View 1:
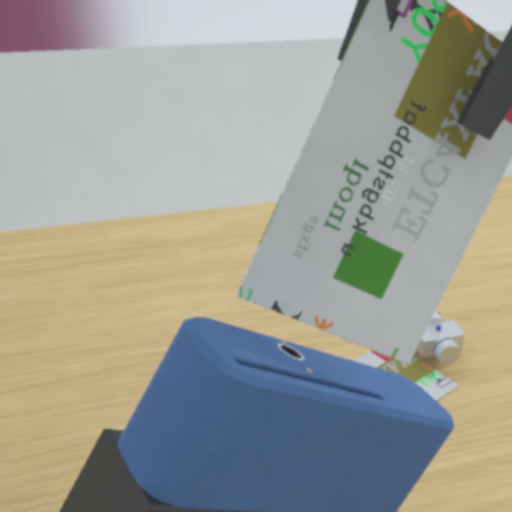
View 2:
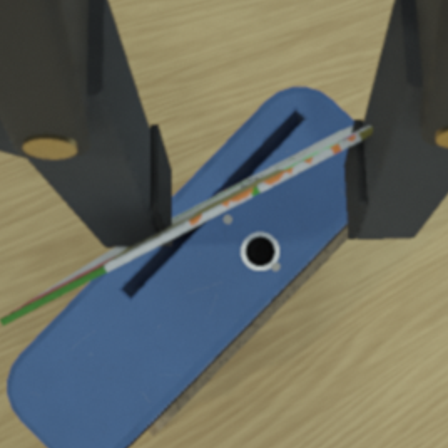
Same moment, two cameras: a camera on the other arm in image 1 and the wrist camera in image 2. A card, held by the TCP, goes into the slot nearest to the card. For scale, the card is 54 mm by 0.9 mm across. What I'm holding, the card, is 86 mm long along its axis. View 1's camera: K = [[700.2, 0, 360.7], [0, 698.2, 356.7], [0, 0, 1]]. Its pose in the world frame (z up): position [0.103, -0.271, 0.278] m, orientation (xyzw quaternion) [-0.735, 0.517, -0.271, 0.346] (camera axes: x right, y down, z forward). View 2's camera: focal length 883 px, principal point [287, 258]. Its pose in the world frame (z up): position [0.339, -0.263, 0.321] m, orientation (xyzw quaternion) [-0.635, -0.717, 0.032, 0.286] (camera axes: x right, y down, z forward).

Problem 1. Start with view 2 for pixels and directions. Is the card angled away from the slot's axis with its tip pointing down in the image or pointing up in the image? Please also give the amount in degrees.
5.3 degrees up
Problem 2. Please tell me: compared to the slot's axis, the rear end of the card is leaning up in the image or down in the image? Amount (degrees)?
5.3 degrees down
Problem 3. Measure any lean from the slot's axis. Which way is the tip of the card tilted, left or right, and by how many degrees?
Left, 5.8 degrees
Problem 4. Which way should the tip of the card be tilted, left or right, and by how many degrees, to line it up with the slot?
Right, 5.8 degrees
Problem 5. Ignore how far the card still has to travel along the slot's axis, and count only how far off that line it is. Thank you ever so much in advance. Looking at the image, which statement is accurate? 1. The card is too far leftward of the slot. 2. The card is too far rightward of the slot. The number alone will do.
2
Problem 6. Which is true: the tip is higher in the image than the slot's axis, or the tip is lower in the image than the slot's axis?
higher
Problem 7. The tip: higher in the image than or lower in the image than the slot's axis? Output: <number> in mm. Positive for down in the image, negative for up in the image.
-1.5
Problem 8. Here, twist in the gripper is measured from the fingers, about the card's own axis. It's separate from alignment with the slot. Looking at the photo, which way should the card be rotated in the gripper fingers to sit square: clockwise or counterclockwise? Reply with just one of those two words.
clockwise
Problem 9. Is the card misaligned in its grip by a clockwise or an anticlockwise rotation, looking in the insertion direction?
Anticlockwise
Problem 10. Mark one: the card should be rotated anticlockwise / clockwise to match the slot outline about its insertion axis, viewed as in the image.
anticlockwise
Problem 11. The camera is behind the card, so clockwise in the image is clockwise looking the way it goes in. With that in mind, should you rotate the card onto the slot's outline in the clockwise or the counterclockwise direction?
Rotate it in the counterclockwise direction.
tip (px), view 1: [327, 332]
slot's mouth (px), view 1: [317, 380]
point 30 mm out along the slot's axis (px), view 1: [374, 287]
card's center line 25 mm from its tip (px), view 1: [368, 246]
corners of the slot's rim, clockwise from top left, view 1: [233, 356], [380, 394], [386, 400], [239, 363]
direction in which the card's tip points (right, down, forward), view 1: [-0.43, 0.89, 0.15]
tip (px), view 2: [225, 193]
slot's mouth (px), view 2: [212, 204]
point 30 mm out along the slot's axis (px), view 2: [192, 195]
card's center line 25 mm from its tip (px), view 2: [223, 196]
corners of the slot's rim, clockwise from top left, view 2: [295, 108], [305, 118], [130, 298], [120, 288]
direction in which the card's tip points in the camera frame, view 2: [-0.06, -0.10, 0.99]
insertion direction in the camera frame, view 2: [0.04, 0.00, 1.00]
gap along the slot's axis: 13.5 mm
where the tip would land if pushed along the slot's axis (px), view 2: [232, 197]
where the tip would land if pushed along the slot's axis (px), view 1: [302, 373]
